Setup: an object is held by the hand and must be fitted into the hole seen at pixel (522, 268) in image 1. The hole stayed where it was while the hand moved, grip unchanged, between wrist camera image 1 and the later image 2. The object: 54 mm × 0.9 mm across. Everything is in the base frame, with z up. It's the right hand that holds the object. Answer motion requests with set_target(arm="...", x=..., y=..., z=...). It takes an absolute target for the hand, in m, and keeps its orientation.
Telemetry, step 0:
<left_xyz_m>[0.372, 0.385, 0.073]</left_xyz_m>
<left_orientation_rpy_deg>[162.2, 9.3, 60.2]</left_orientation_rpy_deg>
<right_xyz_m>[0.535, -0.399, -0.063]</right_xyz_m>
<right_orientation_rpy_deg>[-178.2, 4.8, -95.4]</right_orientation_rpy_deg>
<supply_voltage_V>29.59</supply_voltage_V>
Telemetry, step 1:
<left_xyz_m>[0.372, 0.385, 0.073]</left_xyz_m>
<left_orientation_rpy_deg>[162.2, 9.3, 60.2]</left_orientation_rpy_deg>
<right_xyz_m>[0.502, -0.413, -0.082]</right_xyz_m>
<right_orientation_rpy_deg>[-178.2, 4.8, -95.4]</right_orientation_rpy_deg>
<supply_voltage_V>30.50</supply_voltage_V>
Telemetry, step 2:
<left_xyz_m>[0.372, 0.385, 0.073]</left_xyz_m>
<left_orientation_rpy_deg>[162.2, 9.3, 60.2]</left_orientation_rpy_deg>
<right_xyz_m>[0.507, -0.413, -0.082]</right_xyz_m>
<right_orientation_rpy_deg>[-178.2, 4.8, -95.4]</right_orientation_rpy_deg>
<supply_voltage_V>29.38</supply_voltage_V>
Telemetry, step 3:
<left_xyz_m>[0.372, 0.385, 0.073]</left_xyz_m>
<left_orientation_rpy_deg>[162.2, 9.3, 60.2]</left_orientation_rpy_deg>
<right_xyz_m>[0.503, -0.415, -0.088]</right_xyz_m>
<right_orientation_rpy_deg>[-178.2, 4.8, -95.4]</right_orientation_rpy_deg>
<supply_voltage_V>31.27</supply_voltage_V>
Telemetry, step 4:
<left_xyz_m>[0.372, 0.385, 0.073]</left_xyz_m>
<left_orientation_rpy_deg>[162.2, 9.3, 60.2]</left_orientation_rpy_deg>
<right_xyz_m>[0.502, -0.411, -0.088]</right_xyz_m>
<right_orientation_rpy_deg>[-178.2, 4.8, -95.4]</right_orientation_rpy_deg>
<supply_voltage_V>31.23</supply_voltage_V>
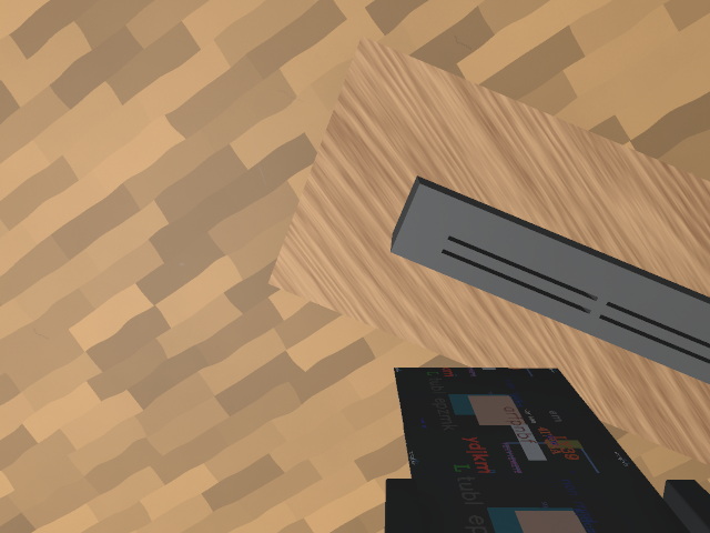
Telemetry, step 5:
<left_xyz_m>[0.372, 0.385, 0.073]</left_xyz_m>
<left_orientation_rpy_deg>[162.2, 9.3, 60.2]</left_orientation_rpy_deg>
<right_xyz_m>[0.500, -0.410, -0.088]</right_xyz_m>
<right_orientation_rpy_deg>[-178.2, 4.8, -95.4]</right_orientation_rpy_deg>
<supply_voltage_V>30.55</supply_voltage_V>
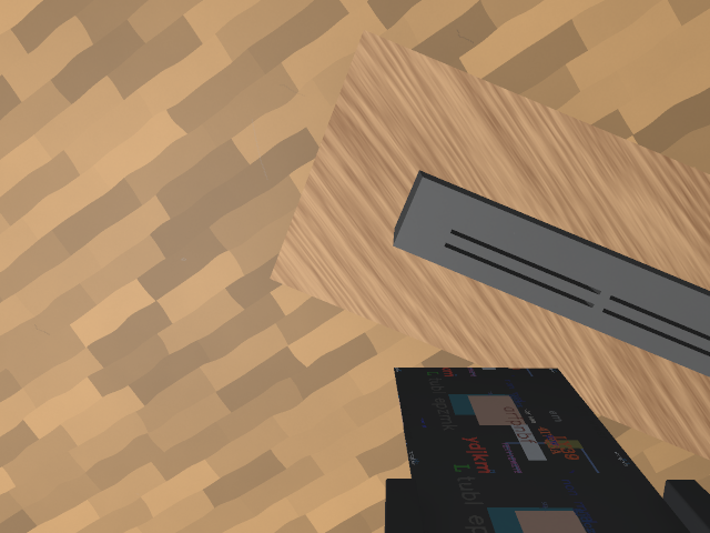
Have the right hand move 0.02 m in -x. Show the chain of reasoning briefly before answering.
Now at [0.500, -0.410, -0.088]
Move by [-0.020, 0.000, 0.000]
x: 0.500 - 0.020 = 0.480
y: -0.410 + 0.000 = -0.410
z: -0.088 + 0.000 = -0.088
=> set_target(arm="right", x=0.480, y=-0.410, z=-0.088)

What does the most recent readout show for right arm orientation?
[-178.2, 4.8, -95.4]
